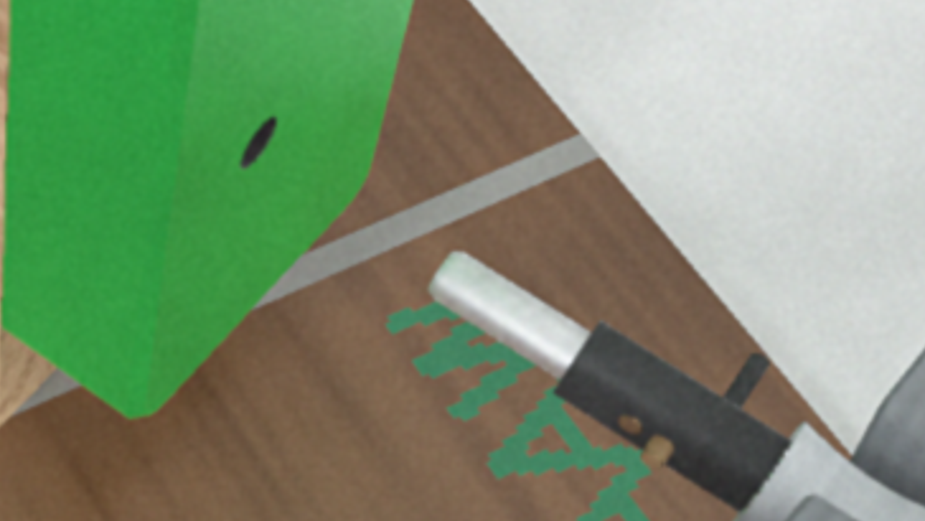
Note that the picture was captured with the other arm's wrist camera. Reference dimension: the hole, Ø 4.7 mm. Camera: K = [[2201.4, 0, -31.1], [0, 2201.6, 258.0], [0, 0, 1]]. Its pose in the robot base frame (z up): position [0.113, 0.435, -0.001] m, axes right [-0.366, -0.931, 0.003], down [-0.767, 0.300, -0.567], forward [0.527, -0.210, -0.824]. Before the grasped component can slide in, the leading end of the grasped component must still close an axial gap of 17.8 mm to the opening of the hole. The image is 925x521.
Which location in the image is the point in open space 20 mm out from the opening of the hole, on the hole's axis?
(467, 275)

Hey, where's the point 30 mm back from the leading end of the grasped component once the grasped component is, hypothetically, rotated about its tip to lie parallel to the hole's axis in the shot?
(783, 489)

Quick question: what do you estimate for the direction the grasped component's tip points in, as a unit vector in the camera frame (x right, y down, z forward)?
[-0.79, -0.54, 0.28]

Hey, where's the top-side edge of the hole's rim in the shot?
(274, 118)

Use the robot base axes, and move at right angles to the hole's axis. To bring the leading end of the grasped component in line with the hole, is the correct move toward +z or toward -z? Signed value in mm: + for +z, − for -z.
2

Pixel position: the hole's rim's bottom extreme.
(242, 167)

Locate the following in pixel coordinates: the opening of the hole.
(258, 142)

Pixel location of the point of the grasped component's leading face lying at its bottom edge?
(428, 290)

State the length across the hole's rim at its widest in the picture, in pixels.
58 px

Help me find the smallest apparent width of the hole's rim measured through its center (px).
17 px

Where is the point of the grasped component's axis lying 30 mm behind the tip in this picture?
(783, 488)

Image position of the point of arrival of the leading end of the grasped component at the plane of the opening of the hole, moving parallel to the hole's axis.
(257, 153)

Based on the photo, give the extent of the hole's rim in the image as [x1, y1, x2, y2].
[241, 117, 276, 167]

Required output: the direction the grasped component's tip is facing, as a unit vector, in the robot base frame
[0.85, 0.52, 0.07]

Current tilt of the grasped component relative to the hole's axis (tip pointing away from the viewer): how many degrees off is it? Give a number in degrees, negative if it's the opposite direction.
-5

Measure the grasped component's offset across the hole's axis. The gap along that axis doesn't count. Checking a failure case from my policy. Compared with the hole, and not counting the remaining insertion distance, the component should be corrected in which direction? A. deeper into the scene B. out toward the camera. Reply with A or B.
B

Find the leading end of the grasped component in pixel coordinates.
(441, 271)
